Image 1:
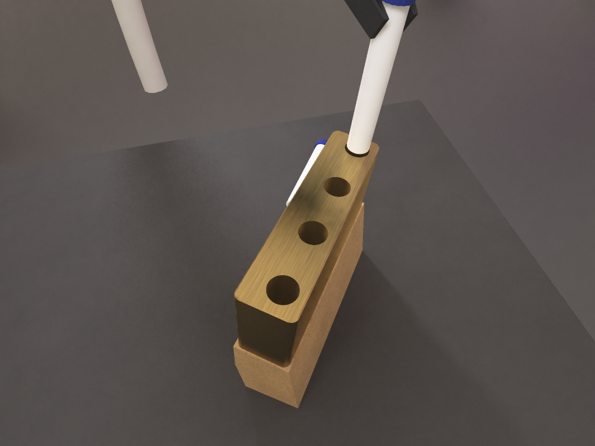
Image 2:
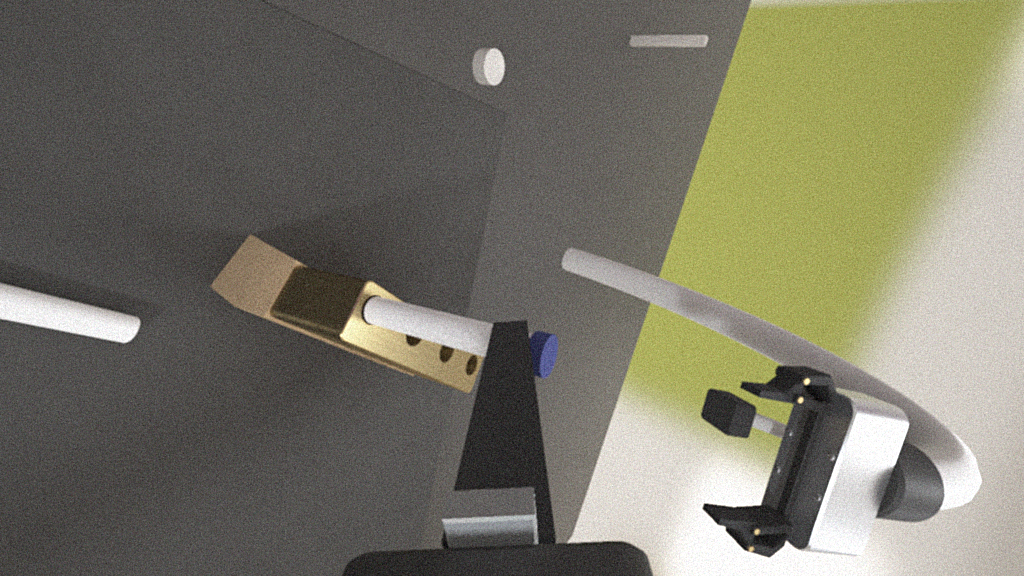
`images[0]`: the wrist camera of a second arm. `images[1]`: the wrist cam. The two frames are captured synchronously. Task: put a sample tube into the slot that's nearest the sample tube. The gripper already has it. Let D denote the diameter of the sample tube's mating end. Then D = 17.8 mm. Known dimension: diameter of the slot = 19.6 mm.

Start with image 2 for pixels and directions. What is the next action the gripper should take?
It's lined up and straight, so guide it straight in.
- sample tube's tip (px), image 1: (357, 147)
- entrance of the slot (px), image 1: (357, 148)
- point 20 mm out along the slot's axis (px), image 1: (362, 128)
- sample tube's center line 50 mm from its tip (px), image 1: (372, 91)
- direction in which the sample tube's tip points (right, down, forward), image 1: [-0.08, 0.62, 0.78]
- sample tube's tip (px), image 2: (374, 309)
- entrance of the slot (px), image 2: (373, 310)
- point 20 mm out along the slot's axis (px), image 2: (397, 316)
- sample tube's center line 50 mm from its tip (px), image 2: (436, 326)
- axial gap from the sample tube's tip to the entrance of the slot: 1.1 mm
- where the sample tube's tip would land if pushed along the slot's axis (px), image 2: (373, 309)
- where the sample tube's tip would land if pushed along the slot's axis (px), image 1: (357, 148)
